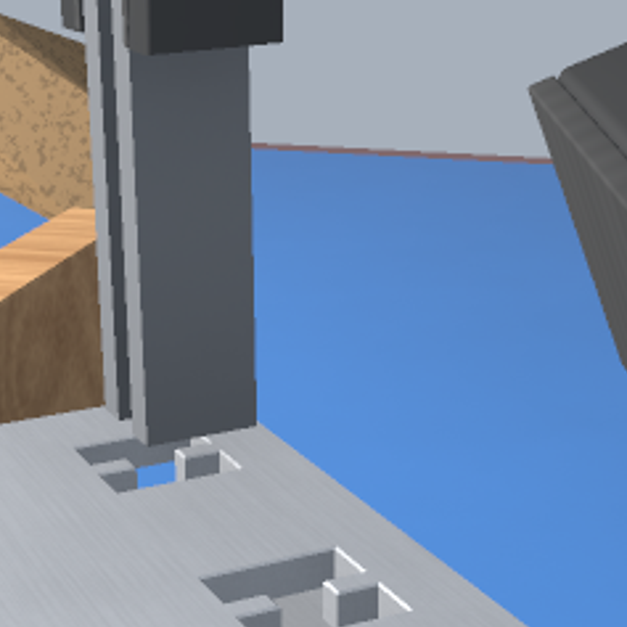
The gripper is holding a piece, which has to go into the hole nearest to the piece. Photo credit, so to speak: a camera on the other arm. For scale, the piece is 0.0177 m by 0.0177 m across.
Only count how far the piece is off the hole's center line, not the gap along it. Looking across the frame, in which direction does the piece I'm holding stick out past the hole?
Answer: To the right.
